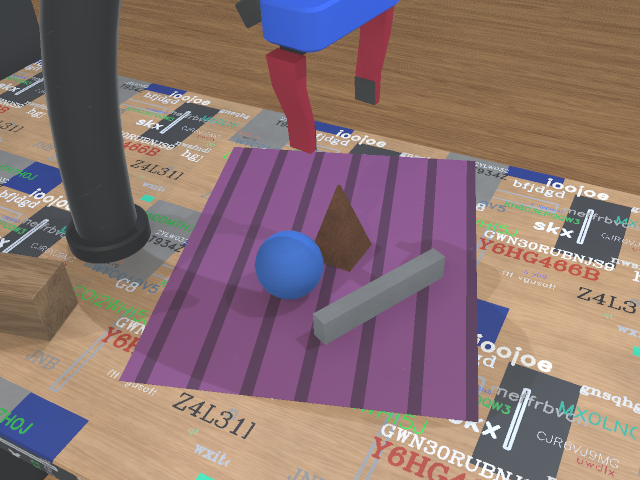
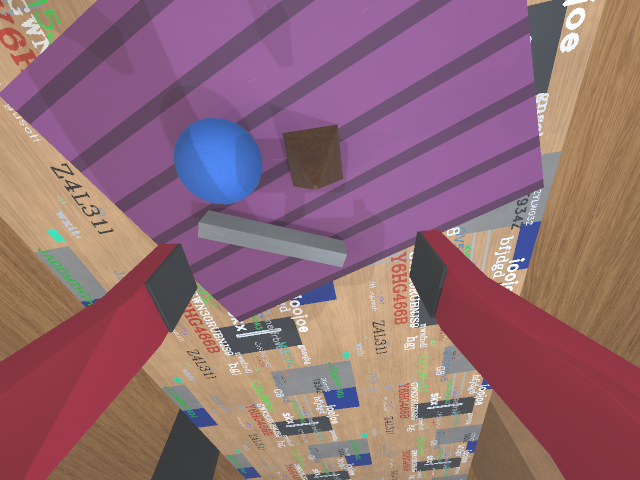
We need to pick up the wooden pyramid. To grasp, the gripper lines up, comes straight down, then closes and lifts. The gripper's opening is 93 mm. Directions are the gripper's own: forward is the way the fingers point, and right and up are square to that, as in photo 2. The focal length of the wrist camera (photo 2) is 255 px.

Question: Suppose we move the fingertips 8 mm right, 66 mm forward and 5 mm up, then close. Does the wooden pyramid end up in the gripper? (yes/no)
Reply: no

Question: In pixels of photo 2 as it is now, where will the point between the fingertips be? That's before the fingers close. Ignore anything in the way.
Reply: [316, 192]

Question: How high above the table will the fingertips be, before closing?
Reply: 95 mm

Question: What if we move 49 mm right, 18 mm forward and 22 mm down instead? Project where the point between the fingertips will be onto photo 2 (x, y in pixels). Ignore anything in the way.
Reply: [399, 269]

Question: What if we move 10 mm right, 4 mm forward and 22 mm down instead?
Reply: [327, 292]

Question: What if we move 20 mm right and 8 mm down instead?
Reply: [349, 273]

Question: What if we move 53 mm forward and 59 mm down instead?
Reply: [310, 285]

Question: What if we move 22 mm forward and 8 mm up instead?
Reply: [301, 219]

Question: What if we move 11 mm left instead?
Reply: [275, 262]

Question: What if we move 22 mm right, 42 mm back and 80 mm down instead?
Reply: [363, 461]

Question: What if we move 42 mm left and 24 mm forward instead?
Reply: [218, 236]
